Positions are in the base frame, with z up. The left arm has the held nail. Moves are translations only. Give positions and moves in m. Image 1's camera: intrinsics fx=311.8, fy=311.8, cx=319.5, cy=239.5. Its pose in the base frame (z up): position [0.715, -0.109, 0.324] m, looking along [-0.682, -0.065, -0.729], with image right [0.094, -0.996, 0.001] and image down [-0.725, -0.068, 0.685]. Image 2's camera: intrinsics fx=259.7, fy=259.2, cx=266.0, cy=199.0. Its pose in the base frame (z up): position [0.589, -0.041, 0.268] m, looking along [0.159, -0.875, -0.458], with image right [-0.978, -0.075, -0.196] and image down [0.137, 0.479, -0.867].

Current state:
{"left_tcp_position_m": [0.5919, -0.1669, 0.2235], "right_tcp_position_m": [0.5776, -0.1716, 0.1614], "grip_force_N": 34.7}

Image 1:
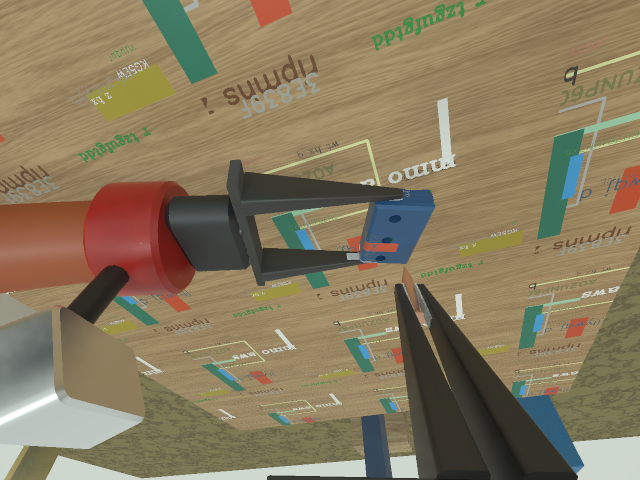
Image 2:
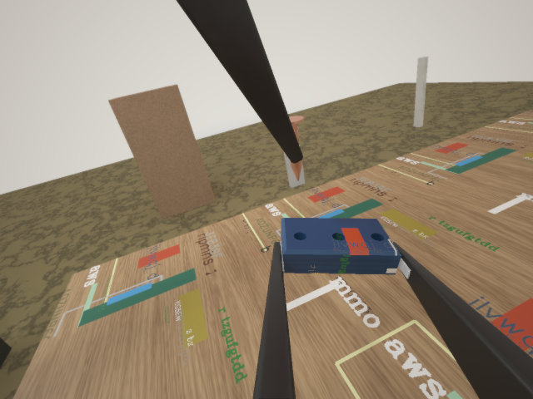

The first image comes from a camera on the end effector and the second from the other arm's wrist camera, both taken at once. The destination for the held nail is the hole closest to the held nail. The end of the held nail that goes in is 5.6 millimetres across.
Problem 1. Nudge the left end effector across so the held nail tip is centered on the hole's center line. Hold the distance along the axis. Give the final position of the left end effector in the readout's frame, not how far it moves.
[0.5888, -0.1673, 0.2229]

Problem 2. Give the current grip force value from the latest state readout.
34.7 N

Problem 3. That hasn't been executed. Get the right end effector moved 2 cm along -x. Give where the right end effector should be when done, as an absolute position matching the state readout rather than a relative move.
[0.5576, -0.1716, 0.1614]
